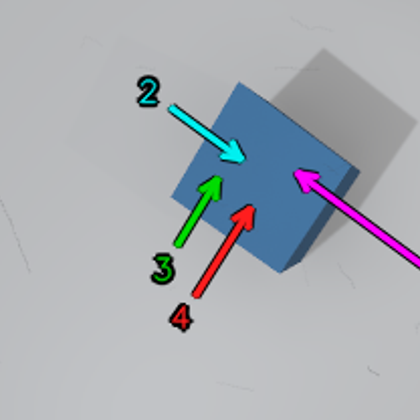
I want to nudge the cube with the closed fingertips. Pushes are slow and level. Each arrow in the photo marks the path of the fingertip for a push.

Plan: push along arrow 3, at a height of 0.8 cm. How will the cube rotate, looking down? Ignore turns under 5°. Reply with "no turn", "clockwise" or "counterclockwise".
clockwise

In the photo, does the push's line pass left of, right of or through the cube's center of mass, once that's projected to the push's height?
Left of it

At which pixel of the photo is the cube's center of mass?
(273, 183)

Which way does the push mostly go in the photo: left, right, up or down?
up

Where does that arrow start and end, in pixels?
From (178, 244) to (217, 179)
